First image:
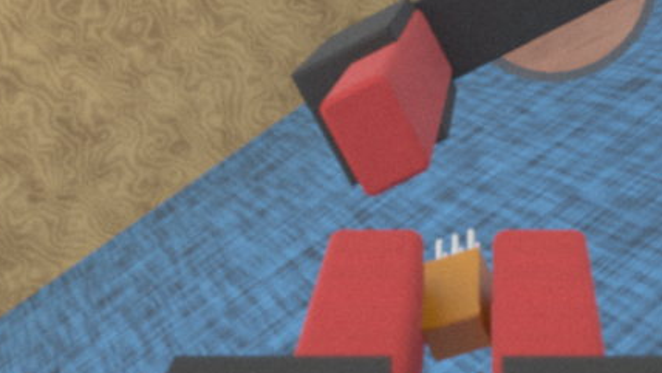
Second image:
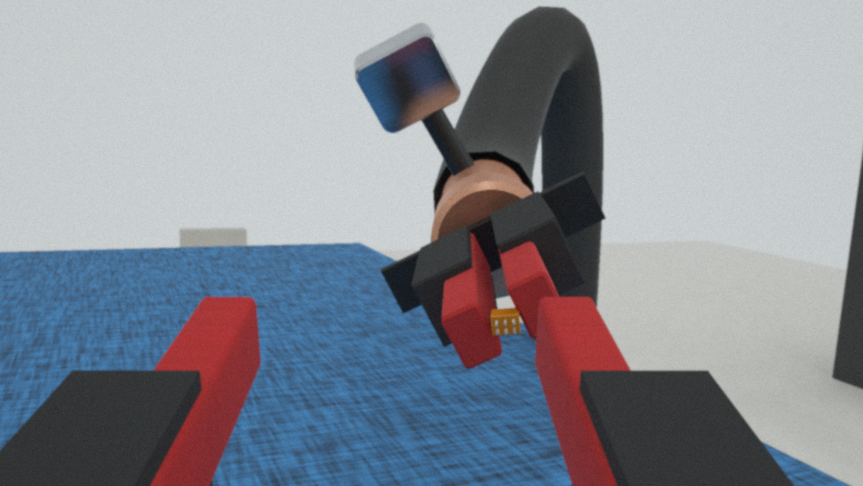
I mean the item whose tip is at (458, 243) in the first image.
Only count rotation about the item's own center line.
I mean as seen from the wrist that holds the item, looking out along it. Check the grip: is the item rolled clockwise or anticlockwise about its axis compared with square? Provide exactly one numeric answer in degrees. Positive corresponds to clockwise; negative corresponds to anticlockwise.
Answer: -20

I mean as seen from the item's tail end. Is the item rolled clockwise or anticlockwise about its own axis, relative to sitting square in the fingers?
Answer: Anticlockwise

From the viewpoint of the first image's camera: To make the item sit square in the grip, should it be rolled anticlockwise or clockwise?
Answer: Clockwise
